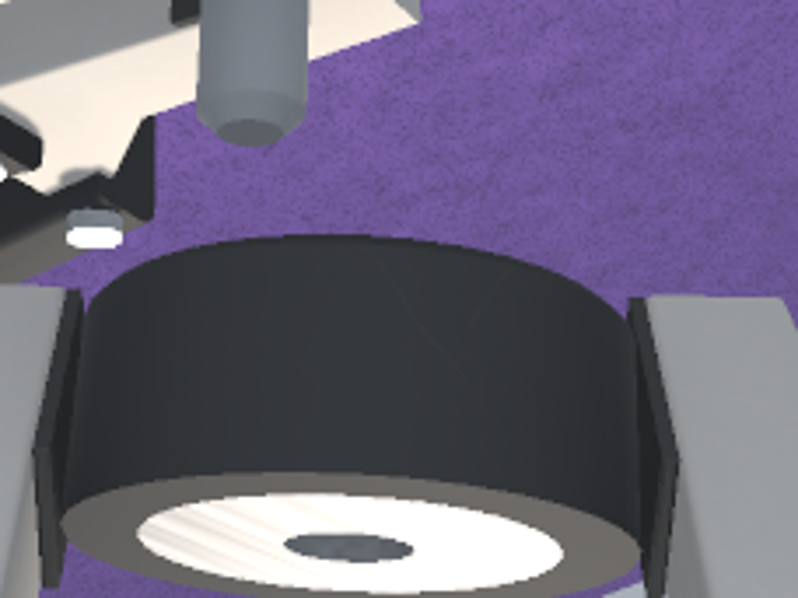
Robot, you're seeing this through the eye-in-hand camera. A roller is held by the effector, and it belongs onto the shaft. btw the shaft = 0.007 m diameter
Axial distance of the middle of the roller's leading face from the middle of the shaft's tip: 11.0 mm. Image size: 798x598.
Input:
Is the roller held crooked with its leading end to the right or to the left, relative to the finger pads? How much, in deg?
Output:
2 degrees right
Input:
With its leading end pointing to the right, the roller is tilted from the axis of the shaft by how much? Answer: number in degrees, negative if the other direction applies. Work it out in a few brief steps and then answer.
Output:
Leading end at (358, 328)
10 mm back along its center line: (351, 495)
If it were straight, that would be at (357, 495)
The difference has a component of 6.0 px to the left
At about 17.19 px/mm, that's 6.0 / 17.19 = 0.3 mm
Its rear end leans asin(0.3 / 10) = 2° that way, so its leading end points to the right
Answer: +2
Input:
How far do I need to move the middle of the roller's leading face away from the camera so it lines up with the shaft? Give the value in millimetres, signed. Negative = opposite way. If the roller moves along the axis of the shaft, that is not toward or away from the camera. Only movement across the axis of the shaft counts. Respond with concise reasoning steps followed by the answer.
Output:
Leading end at (358, 328), shaft at (250, 133)
Gap along the axis ≈ 11.0 mm
Pushed straight on, it lands at (360, 160)
Its miss has a component of 24.4 px further from the camera
Scale that way ≈ 6.39 px/mm
Offset = 24.4 / 6.39 = 3.8 mm
Answer: -3.8
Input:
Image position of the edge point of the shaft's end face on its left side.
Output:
(216, 132)
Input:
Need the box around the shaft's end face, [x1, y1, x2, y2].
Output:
[216, 119, 283, 146]
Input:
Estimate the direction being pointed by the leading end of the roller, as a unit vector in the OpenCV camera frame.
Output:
[0.05, -0.86, 0.51]
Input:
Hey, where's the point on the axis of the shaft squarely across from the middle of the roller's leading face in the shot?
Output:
(243, 305)
